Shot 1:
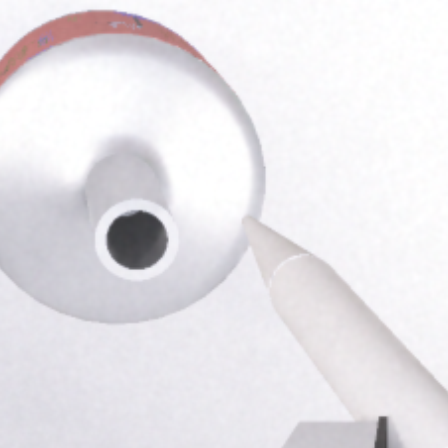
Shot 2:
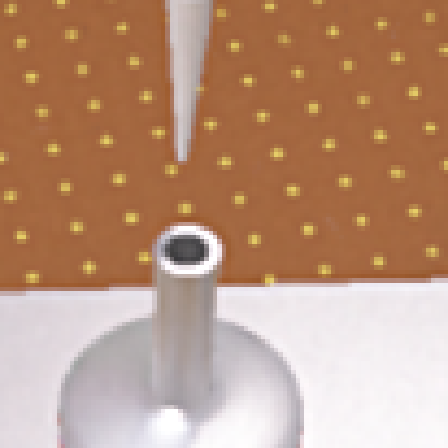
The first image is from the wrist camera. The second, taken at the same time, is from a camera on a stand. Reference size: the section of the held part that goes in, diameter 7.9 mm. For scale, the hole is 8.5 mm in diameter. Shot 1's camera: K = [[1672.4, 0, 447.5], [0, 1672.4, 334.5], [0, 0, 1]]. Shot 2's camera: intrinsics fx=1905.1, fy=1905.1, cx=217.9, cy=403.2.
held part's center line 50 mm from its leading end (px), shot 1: [326, 316]
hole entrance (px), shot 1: [137, 240]

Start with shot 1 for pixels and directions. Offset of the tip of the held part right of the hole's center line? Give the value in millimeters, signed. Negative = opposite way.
14.4
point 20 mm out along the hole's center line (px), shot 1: [147, 273]

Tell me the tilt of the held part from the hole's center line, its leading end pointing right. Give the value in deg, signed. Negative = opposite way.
-3

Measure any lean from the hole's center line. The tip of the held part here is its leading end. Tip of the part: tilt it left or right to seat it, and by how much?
Right by 3°
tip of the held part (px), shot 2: [182, 158]

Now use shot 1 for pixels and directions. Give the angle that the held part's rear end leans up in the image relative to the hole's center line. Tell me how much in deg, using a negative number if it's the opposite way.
-1

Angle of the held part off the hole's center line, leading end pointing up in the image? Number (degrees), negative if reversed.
1
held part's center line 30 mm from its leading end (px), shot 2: [189, 22]
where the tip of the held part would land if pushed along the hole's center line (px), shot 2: [181, 189]

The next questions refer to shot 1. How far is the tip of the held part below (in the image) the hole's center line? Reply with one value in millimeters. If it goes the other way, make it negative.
-3.6

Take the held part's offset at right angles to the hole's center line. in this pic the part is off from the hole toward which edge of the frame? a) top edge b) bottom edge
a
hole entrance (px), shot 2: [187, 250]
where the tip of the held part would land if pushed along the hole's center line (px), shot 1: [240, 209]
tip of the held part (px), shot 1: [247, 220]

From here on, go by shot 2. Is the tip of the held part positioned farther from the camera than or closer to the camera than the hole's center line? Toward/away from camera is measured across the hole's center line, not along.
farther

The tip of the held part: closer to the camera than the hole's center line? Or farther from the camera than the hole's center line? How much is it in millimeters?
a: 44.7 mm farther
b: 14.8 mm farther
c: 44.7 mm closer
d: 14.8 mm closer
b

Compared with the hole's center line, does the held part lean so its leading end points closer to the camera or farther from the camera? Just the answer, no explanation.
closer

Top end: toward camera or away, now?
away
